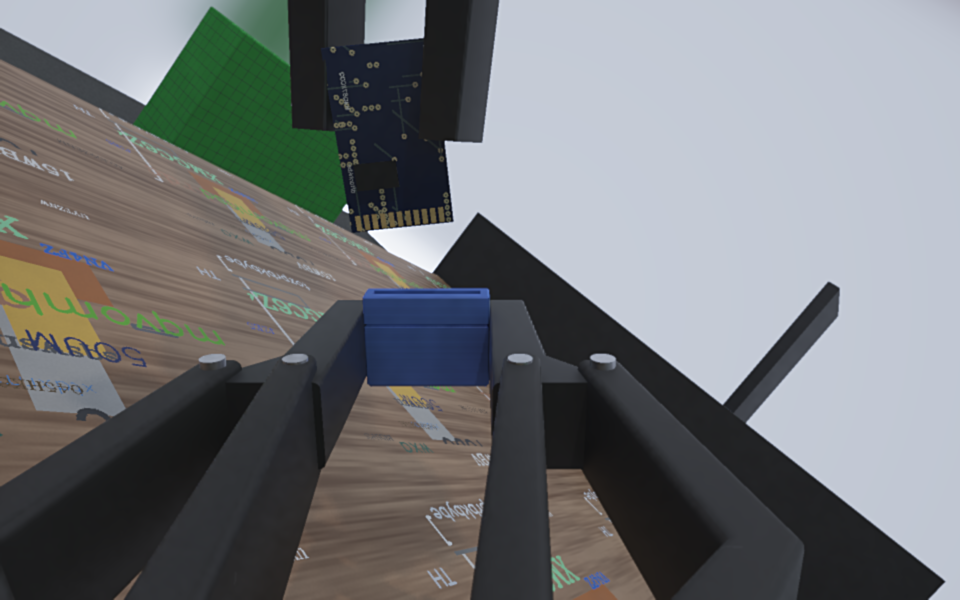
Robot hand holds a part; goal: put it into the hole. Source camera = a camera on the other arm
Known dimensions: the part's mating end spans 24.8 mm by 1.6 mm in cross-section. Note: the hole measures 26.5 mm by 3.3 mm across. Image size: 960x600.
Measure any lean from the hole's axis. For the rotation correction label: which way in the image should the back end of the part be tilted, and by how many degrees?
Right, 6°

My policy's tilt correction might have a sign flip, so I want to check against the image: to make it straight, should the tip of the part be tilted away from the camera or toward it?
The tip should be tilted toward the camera.

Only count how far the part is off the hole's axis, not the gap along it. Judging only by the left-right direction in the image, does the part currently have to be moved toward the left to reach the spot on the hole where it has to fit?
No

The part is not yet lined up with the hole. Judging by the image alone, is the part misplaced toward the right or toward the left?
Toward the left

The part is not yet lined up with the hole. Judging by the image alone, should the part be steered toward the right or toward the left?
Toward the right

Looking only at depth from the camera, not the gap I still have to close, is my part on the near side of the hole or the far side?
It's on the far side.
